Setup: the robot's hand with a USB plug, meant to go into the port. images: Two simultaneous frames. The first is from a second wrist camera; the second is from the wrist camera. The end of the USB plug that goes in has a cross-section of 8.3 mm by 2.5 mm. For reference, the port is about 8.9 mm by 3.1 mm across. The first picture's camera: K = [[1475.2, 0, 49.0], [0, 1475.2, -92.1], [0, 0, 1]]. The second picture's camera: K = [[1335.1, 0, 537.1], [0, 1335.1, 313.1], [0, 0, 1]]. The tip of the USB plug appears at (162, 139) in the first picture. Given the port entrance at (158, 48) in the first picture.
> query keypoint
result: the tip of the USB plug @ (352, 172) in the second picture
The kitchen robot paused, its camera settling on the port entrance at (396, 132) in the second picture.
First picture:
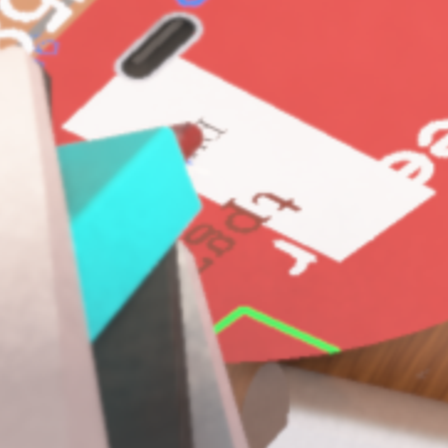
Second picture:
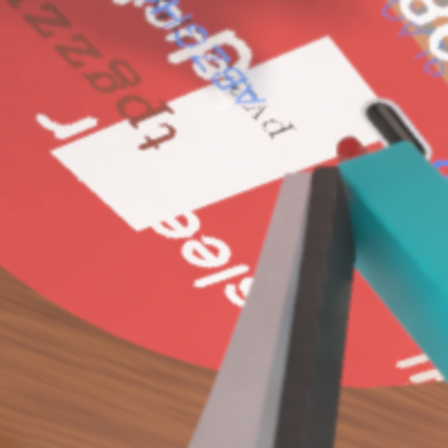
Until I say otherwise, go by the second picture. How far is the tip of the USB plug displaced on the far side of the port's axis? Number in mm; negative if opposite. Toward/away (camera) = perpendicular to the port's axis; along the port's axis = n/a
-0.8

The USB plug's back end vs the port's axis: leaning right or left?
Right

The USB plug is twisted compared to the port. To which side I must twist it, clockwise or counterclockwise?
Counterclockwise

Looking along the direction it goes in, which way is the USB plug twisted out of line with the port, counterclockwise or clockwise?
It's twisted 25° clockwise out of line.

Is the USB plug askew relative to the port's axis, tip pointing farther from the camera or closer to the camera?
Farther

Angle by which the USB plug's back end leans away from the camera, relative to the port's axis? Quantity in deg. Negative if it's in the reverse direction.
-23
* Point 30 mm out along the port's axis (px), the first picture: (175, 345)
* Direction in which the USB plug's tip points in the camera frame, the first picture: [0.47, -0.29, 0.83]
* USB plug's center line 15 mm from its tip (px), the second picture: (415, 243)
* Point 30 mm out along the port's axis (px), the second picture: (367, 372)
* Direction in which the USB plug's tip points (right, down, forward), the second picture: [-0.48, -0.50, 0.73]
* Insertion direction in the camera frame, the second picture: [0.02, -0.78, 0.62]
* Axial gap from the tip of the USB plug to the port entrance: 7.2 mm
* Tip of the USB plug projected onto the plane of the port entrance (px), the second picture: (359, 121)
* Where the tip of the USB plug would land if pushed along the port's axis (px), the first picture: (159, 78)

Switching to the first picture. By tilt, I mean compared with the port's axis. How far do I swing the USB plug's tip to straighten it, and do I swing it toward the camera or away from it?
23°, toward the camera

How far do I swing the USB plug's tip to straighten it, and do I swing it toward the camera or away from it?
23°, toward the camera

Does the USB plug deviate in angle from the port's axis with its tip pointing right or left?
Right
